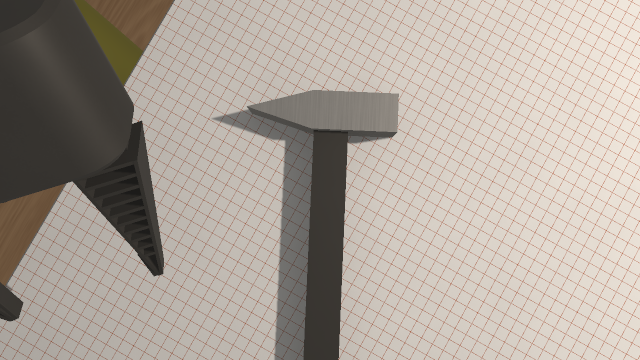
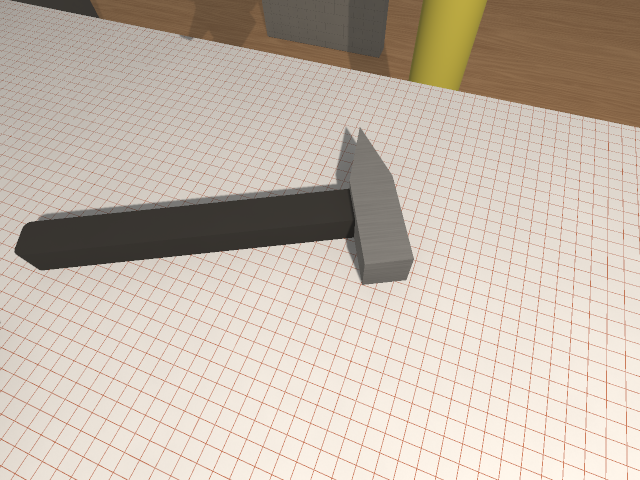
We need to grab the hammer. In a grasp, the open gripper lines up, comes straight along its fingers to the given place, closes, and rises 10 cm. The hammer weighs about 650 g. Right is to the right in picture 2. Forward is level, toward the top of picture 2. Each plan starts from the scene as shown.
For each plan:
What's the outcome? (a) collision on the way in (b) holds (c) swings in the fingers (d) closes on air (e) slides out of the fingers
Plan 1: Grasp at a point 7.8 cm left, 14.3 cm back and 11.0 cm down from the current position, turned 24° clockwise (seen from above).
c
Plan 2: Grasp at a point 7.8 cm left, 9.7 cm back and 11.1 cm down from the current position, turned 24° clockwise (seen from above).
a
